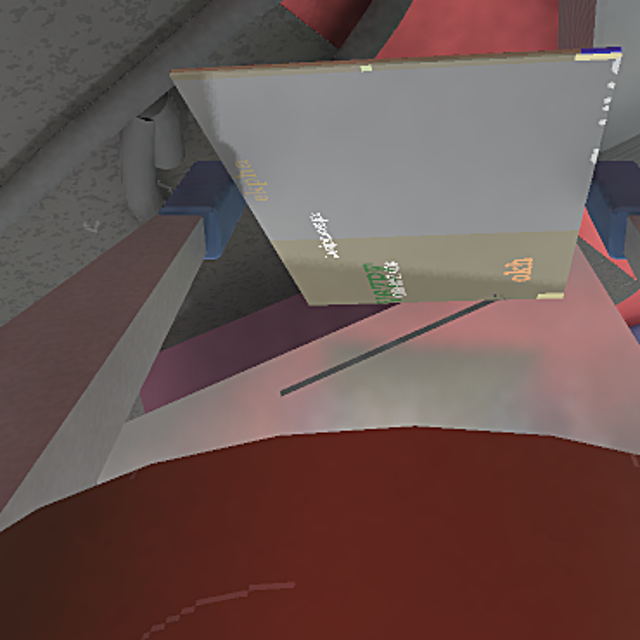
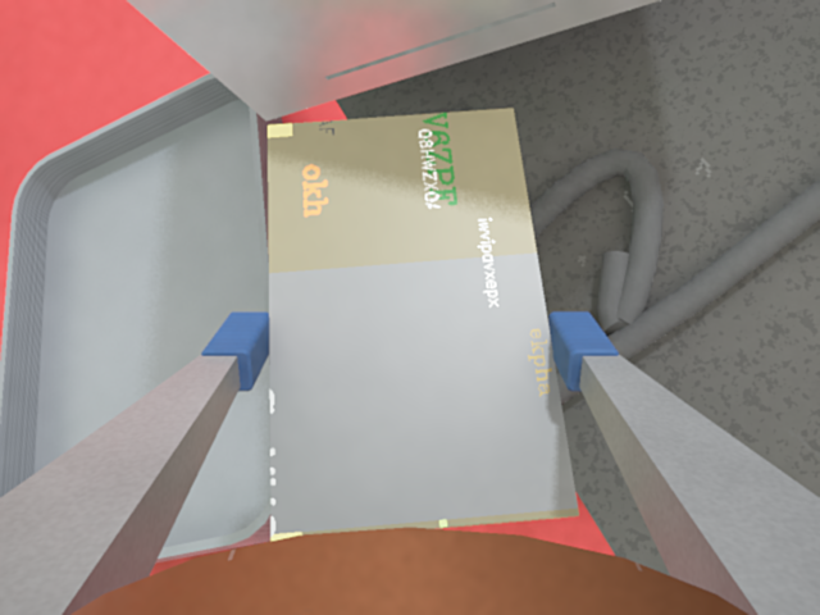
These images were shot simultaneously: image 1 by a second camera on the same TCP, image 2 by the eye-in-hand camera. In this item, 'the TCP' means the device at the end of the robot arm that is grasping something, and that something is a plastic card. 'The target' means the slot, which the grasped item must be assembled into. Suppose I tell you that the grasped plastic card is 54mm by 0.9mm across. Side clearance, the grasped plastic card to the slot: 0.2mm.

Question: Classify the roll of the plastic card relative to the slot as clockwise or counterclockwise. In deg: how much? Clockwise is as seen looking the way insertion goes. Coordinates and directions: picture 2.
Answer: Clockwise, 24°
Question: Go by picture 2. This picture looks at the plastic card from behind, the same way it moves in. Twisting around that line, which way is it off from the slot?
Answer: Clockwise.
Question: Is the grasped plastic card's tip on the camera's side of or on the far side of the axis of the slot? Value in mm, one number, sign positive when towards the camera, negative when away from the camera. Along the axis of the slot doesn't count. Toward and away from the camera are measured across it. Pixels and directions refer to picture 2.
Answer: -4.3
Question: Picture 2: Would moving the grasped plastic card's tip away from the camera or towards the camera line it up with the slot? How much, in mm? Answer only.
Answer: Towards, 4.3 mm
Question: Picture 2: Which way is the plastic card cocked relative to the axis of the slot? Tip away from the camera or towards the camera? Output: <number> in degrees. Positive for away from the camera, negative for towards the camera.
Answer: 2
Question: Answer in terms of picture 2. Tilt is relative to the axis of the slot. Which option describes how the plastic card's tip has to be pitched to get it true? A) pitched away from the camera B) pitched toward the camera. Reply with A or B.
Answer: B
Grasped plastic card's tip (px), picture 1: [434, 300]
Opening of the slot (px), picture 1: [393, 343]
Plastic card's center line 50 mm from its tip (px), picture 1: [415, 195]
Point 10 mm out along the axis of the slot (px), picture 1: [391, 329]
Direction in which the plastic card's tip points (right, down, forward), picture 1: [0.08, 0.49, 0.87]
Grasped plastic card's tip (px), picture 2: [391, 117]
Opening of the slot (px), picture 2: [432, 44]
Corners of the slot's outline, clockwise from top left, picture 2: [328, 75], [549, 3], [551, 8], [331, 78]
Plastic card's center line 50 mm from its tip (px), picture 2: [409, 333]
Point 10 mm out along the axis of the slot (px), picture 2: [433, 82]
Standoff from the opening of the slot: 15.5 mm
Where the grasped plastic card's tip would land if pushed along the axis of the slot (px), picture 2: [390, 58]
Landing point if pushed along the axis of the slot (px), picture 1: [434, 324]
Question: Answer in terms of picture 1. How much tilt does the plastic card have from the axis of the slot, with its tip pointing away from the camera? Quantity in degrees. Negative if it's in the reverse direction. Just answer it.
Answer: 2
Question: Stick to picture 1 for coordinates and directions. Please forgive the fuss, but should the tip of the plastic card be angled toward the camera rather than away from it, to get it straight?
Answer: Yes
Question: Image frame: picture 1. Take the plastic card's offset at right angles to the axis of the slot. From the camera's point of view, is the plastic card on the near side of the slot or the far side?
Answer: The far side.
